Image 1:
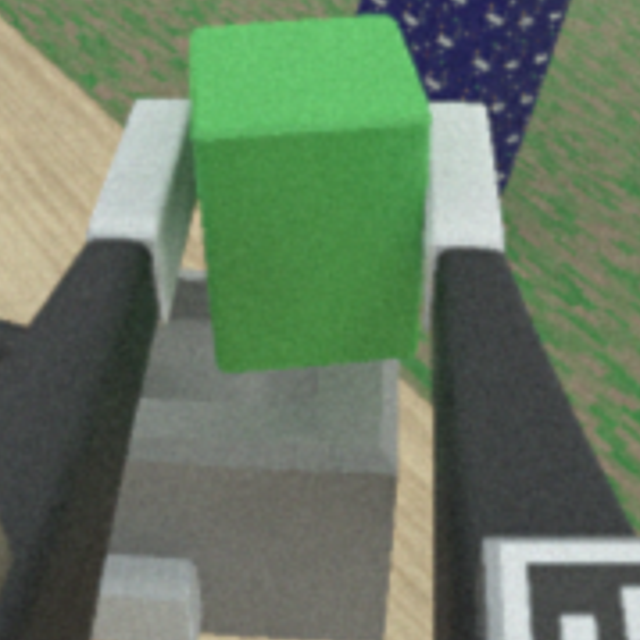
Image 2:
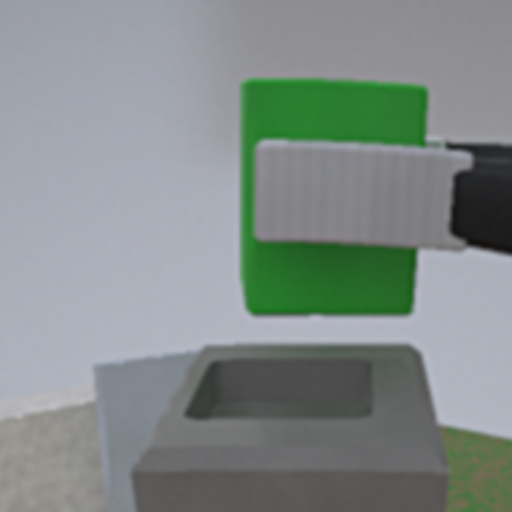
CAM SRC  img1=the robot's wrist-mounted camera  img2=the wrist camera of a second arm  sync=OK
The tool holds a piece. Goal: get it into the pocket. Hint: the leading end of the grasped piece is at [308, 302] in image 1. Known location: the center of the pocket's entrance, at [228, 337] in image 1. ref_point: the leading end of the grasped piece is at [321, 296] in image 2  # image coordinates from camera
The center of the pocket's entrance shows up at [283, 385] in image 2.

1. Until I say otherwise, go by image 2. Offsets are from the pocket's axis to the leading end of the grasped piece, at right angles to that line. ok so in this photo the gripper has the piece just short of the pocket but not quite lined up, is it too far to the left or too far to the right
too far to the right
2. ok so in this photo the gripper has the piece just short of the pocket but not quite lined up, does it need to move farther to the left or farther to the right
farther to the left
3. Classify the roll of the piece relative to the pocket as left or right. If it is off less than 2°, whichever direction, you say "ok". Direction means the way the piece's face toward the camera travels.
right
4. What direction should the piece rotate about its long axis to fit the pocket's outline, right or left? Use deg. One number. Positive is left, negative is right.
+10
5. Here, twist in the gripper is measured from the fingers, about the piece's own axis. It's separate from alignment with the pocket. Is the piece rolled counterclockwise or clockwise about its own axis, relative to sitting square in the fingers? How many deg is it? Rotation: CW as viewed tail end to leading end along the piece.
10° counterclockwise
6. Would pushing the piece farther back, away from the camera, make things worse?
Yes
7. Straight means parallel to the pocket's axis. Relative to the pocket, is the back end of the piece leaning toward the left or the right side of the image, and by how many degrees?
Toward the right side, 3 degrees
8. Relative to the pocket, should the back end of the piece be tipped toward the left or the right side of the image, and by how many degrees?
Toward the left side, 3 degrees
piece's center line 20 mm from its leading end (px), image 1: [305, 175]
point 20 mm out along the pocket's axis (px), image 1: [220, 219]
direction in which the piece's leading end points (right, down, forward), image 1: [0.03, 0.78, 0.63]
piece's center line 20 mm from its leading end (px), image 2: [325, 172]
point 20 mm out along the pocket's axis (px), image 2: [278, 256]
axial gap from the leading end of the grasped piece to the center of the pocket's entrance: 11.0 mm
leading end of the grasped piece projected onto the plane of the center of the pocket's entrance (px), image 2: [322, 360]
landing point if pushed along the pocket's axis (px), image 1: [309, 365]
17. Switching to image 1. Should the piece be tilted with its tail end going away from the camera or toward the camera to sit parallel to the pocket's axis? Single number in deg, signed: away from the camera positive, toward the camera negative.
+3
